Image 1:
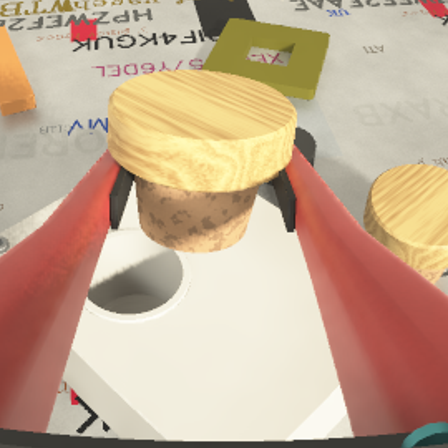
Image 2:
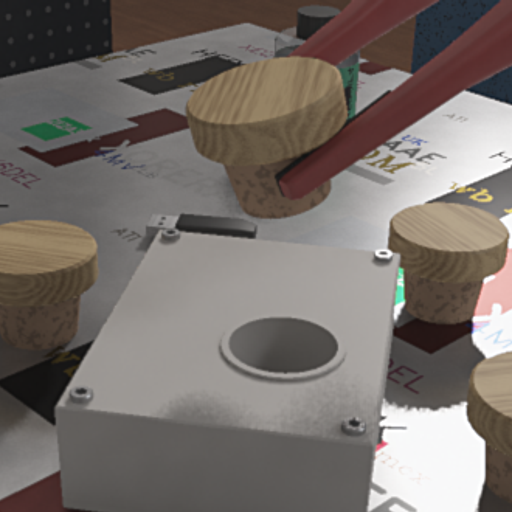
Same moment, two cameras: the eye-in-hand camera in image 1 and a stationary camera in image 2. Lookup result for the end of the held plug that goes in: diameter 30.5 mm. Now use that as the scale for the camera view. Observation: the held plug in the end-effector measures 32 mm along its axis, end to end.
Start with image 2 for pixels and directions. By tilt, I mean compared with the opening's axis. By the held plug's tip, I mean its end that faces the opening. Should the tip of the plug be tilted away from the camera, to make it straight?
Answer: No
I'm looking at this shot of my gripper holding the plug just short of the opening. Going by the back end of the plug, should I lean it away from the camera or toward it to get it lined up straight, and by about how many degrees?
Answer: Away from the camera, 5°
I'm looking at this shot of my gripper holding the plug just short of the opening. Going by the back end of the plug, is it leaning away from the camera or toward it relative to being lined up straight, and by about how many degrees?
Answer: Toward the camera, 5°
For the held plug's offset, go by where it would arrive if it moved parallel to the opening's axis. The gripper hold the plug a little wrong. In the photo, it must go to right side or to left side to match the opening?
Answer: Right side
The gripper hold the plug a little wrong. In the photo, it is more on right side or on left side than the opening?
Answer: Left side
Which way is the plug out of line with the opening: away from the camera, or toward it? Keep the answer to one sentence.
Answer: It is out of line away from the camera.
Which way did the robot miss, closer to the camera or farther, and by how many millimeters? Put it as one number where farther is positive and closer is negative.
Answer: +22.6 mm
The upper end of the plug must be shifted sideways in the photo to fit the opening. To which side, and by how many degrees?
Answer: Right, 13°
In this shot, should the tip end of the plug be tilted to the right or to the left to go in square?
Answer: It should be tilted to the left.
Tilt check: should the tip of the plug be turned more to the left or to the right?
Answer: left
